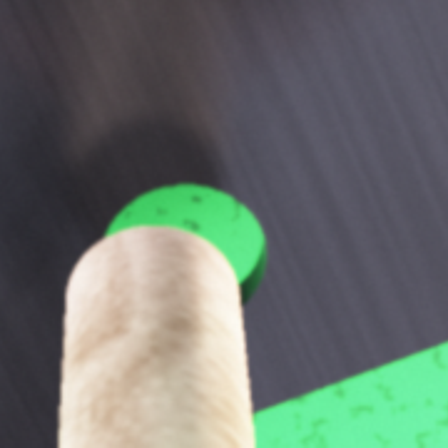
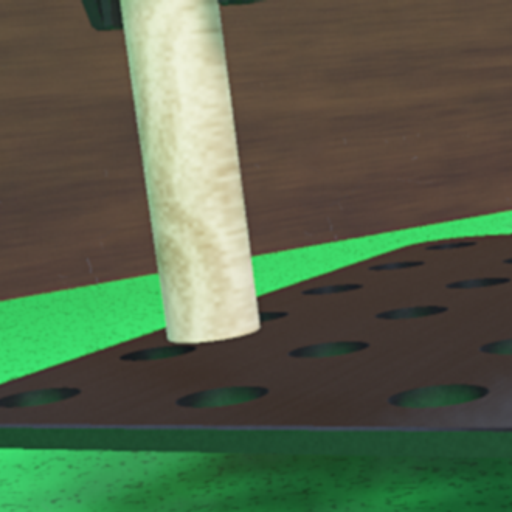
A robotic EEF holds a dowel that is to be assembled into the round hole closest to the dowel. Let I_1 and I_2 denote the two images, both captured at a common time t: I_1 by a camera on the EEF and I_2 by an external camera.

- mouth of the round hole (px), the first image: (184, 258)
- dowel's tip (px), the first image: (152, 300)
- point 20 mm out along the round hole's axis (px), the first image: (192, 409)
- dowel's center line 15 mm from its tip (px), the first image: (156, 424)
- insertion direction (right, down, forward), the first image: [-0.04, -0.33, 0.94]
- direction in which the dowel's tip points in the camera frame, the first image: [-0.04, -0.33, 0.94]
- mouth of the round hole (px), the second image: (222, 396)
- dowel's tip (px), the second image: (213, 332)
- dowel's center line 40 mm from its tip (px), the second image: (175, 49)
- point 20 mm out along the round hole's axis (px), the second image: (204, 257)
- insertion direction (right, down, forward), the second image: [0.11, 0.98, 0.18]
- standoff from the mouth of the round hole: 8.8 mm
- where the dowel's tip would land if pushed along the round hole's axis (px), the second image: (221, 392)
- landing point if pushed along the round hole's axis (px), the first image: (151, 239)
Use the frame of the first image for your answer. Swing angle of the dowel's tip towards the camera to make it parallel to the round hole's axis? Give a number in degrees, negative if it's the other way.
0
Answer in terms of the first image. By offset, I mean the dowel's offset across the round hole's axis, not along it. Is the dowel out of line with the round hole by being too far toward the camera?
Yes
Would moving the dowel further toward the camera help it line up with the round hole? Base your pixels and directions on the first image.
No
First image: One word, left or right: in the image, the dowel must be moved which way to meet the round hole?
right
